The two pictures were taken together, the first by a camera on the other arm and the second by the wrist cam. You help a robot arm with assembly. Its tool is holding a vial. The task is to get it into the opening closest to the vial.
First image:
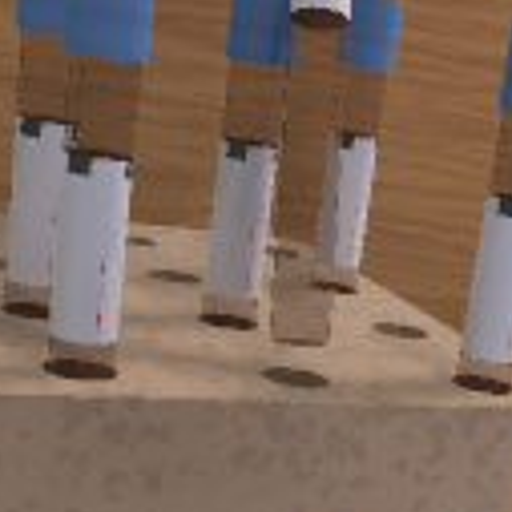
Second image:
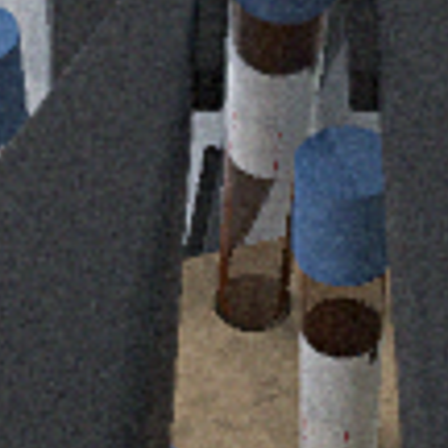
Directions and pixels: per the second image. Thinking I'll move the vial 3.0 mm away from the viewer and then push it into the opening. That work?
Not yet. Tilt the vial's rear end 2° to the left and 22° away from the viewer, pivoting on its tip. Then make that move, and guide it straight in.
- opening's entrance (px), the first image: [295, 377]
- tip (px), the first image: [299, 342]
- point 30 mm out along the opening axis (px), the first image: [324, 168]
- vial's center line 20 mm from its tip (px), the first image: [307, 206]
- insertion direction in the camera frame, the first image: [-0.16, 0.92, 0.35]
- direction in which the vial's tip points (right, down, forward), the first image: [-0.06, 1.00, -0.02]
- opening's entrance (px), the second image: [253, 302]
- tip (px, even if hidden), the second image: [252, 295]
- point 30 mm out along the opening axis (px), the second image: [250, 131]
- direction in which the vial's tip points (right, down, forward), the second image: [-0.05, 0.51, 0.86]
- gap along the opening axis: 4.6 mm
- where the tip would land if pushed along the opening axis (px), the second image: [252, 319]
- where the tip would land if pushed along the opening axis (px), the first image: [295, 372]
